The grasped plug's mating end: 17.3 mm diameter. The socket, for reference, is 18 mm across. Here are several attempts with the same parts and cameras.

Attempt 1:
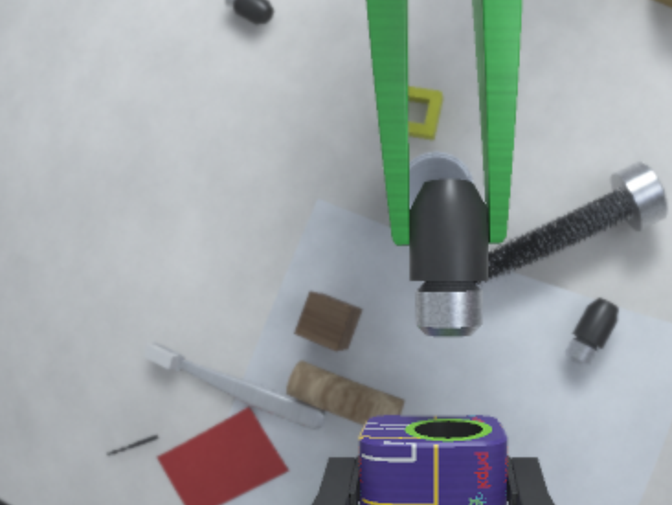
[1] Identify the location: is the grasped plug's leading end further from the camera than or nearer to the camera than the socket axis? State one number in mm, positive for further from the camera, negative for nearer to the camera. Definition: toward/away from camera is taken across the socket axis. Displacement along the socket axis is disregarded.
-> -2.7
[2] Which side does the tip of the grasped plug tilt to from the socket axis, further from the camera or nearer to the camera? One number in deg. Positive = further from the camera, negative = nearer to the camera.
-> -1.1
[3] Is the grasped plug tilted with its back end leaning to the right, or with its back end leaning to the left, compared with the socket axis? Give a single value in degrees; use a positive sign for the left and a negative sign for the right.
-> 0.2
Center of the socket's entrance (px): (448, 429)
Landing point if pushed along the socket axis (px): (449, 432)
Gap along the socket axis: 26.3 mm

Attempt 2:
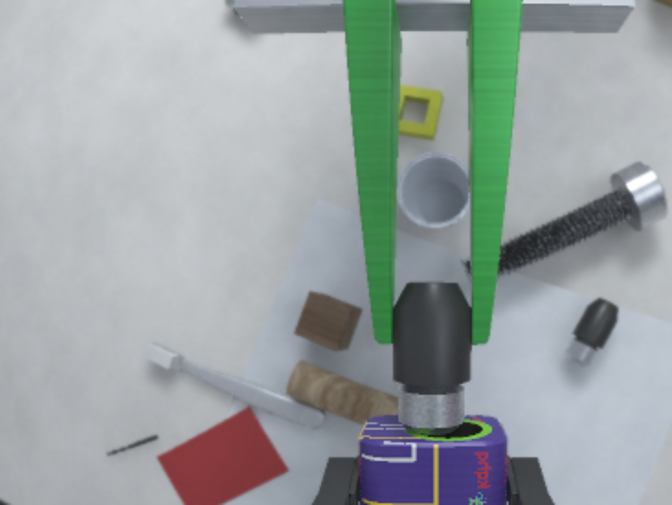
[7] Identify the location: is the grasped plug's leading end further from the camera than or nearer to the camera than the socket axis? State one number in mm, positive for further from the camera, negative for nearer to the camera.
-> -0.3
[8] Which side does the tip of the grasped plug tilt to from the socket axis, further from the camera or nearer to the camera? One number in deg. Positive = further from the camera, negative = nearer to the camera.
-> 0.0
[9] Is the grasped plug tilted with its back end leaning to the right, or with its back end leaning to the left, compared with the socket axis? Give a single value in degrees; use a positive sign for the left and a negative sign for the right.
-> -0.3
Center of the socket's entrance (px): (448, 429)
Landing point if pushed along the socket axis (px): (431, 429)
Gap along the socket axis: 0.2 mm
